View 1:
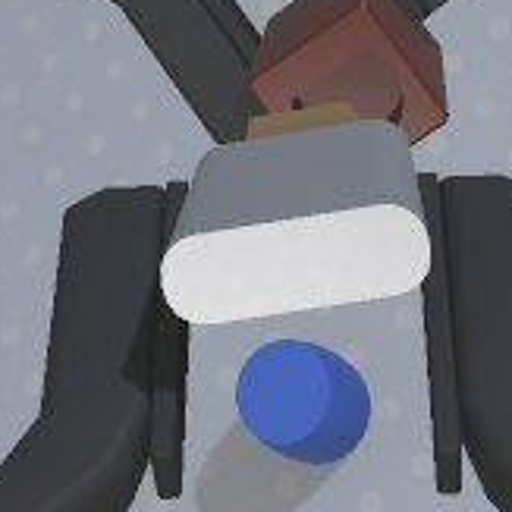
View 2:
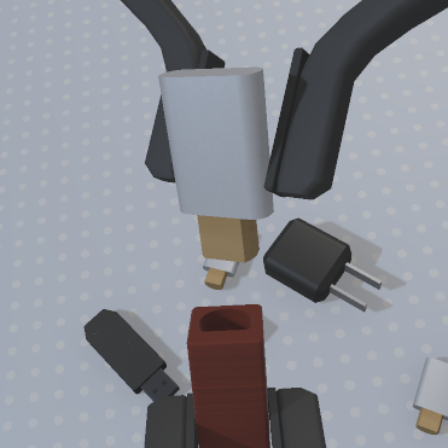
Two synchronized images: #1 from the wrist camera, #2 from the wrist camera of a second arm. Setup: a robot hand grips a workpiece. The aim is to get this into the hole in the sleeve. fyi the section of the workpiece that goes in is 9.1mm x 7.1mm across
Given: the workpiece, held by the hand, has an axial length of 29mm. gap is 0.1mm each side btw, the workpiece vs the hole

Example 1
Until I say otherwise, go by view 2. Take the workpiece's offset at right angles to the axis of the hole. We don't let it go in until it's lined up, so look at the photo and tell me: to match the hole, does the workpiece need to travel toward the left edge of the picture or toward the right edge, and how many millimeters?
Toward the left edge, 1.9 mm
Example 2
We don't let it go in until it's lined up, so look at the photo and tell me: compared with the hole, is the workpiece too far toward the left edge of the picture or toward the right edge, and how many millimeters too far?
Toward the right edge, 1.9 mm
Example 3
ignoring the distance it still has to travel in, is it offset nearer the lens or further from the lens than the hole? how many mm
nearer the lens, 2.1 mm
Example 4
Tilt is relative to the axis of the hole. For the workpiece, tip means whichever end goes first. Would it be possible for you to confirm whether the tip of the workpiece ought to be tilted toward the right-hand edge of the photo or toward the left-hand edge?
It ought to be tilted toward the left-hand edge.
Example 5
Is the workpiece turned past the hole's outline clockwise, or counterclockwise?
clockwise
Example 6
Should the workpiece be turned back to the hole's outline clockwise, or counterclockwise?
counterclockwise
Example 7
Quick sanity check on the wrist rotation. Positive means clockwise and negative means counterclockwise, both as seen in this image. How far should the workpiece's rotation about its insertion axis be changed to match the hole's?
-25.5°
